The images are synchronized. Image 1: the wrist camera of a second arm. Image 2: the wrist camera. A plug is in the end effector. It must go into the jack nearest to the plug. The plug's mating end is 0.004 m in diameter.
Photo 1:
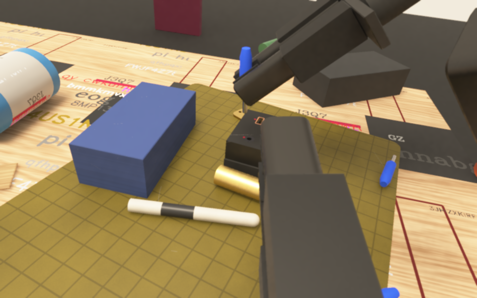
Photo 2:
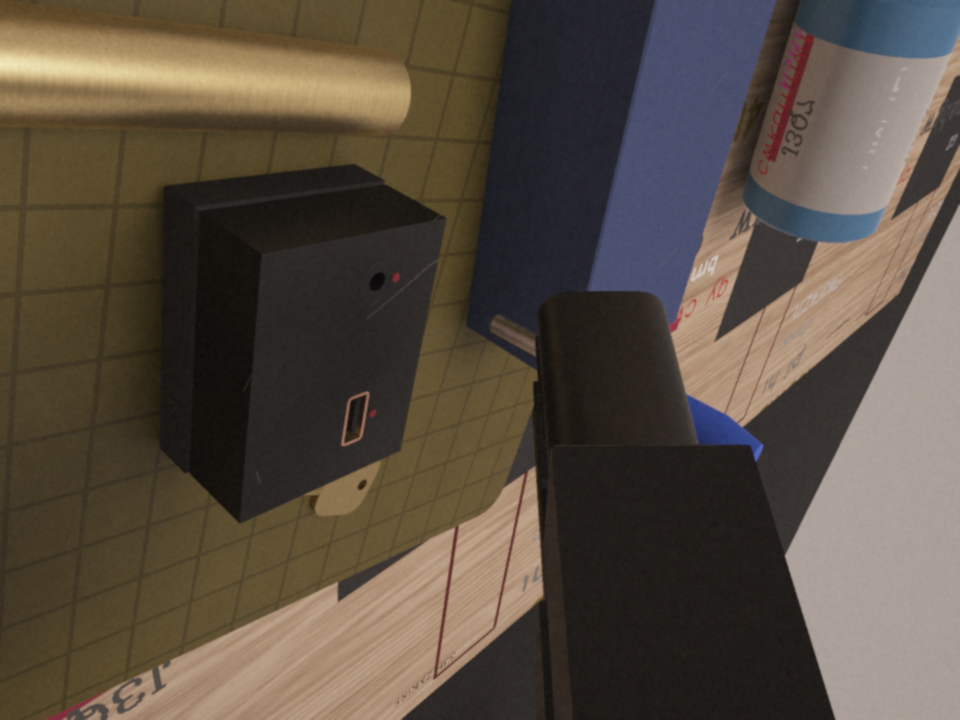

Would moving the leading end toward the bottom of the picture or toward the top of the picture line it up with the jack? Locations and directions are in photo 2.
down
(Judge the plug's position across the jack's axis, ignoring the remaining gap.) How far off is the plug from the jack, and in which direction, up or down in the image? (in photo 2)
6 mm up
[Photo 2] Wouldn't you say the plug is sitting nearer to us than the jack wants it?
No
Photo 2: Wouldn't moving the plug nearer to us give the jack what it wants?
Yes
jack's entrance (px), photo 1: [249, 138]
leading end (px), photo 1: [244, 112]
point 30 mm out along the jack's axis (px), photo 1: [253, 109]
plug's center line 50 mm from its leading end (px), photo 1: [246, 54]
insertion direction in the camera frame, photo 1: [-0.09, 0.80, 0.59]
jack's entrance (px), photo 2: [377, 281]
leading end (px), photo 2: [493, 321]
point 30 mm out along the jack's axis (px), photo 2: [481, 348]
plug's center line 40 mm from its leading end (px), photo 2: [674, 418]
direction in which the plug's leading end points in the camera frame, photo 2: [-0.77, -0.44, 0.45]
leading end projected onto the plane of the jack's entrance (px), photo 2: [401, 264]
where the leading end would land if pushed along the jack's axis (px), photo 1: [241, 138]
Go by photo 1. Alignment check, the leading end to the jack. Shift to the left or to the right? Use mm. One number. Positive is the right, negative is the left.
7
